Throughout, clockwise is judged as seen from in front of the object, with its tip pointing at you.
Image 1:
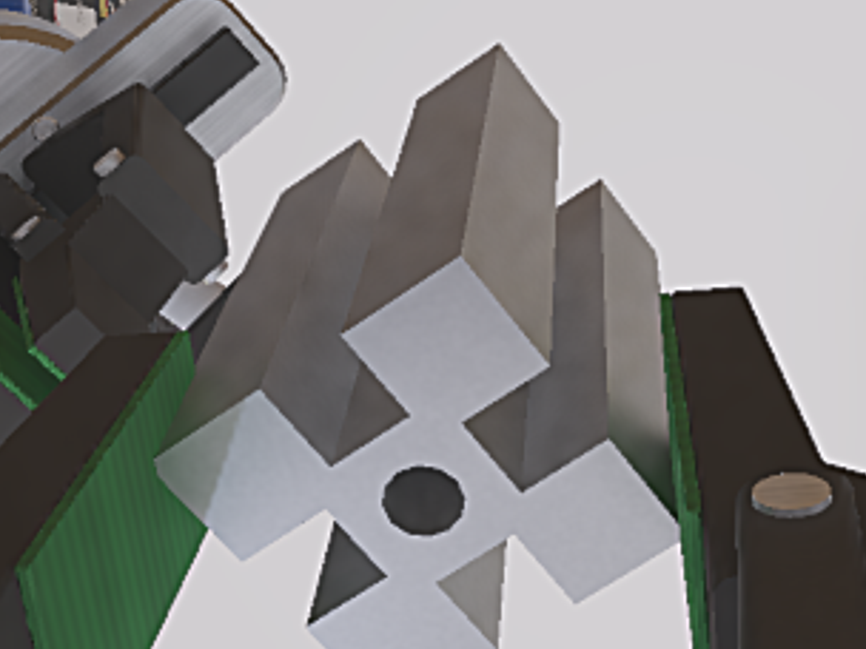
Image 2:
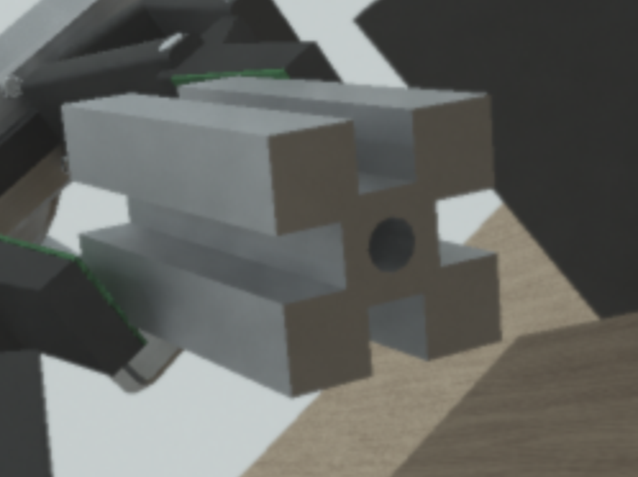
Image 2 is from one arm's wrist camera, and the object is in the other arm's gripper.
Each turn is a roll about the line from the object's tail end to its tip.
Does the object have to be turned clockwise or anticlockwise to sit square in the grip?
anticlockwise
